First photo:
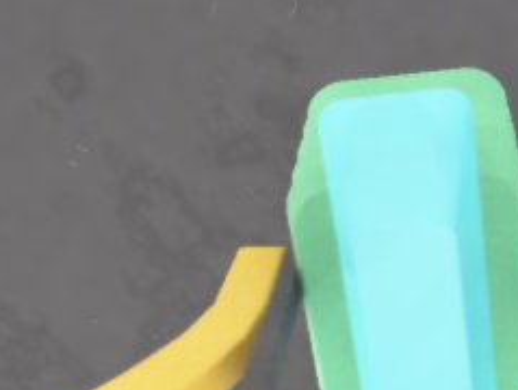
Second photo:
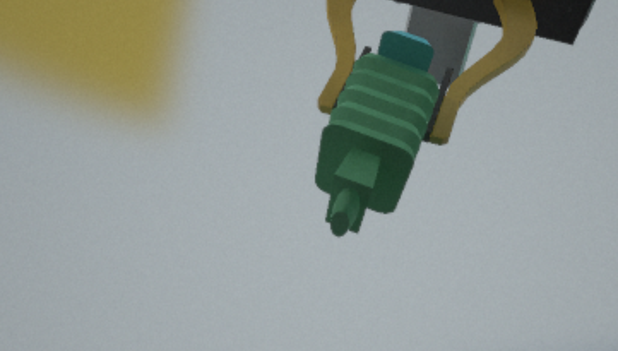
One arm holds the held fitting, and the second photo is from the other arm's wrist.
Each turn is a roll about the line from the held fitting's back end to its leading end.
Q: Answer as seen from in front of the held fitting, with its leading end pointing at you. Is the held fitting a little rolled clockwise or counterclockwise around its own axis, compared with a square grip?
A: Clockwise
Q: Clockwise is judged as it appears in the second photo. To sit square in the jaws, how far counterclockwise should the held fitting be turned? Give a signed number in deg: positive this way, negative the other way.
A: 6.2
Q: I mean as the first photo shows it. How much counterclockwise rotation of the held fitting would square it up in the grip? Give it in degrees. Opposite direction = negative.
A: -6.2
